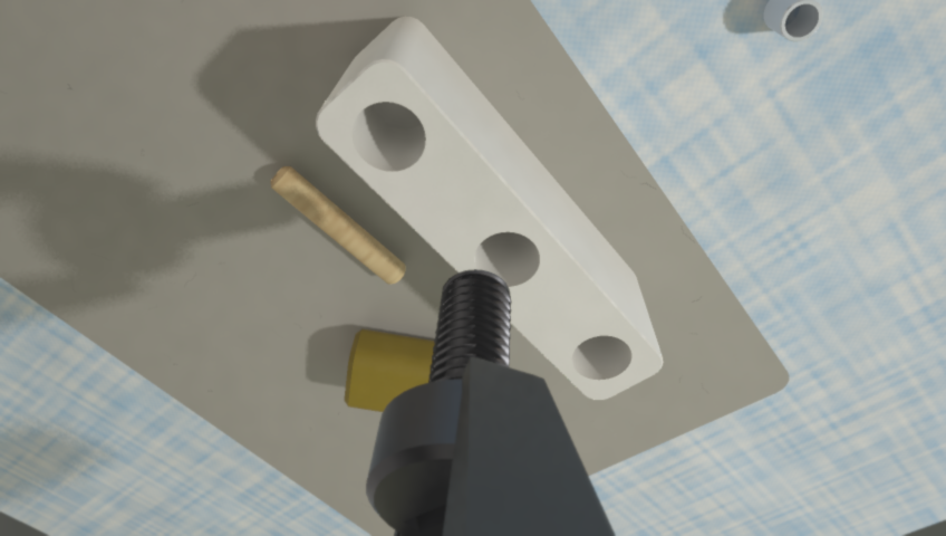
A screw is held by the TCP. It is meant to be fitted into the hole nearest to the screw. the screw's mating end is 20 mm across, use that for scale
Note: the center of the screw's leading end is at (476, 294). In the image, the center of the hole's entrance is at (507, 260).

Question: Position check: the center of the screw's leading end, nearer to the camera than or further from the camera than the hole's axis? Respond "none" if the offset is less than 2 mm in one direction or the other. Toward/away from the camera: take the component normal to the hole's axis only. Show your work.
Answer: Leading end at (476, 294), hole at (507, 260)
Gap along the axis ≈ 23.7 mm
Pushed straight in, it lands at (478, 249)
Its miss has a component of 10.7 px nearer to the camera
Scale that way ≈ 2.66 px/mm
Offset = 10.7 / 2.66 = 4.0 mm
So: Nearer
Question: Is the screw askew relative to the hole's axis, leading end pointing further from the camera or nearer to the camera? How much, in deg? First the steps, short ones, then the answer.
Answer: If it were straight, the screw would be seen about 37° from end-on
It's seen about 42° from end-on
Its rear end leans 42 - 37 = 5° further from the camera, so its leading end points nearer to the camera
So: Nearer, 5 degrees
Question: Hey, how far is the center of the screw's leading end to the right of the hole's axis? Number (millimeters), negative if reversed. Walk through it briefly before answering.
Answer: Leading end at (476, 294), hole at (507, 260)
Gap along the axis ≈ 23.7 mm
Pushed straight in, it lands at (478, 249)
Its miss has a component of 28.5 px to the left
Scale that way ≈ 3.17 px/mm
Offset = 28.5 / 3.17 = 9.0 mm
So: -9.0
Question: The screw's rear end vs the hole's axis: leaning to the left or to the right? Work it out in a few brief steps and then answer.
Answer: Leading end at (476, 294)
20 mm back along its center line: (472, 346)
If it were straight, that would be at (474, 341)
The difference has a component of 2.8 px to the left
At about 3.9 px/mm, that's 2.8 / 3.9 = 0.7 mm
Its rear end leans asin(0.7 / 20) = 2° that way, so its leading end points to the right
So: Left
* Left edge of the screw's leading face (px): (444, 293)
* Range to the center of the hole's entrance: 19.7 cm
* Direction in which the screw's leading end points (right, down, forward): [0.07, -0.62, 0.78]
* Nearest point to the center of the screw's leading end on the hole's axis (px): (508, 306)
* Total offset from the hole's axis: 9.9 mm
